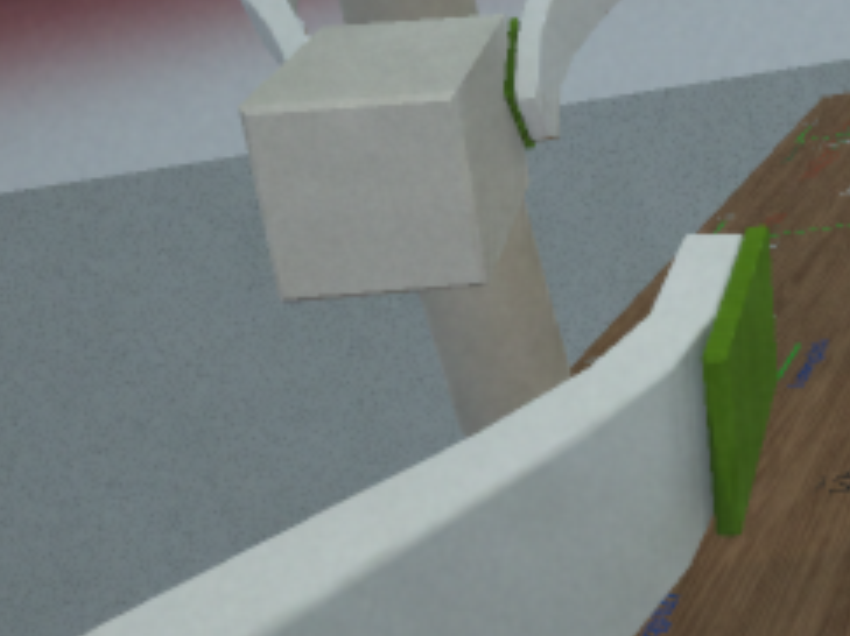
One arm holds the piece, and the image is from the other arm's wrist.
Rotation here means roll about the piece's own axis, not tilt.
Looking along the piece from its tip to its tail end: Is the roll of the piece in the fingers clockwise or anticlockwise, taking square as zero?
clockwise

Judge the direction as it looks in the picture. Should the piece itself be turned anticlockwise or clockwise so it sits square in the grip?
anticlockwise

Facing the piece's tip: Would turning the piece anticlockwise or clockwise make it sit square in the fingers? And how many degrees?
anticlockwise, 8°

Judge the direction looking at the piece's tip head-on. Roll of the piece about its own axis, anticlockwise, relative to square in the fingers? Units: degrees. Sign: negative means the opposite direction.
-8
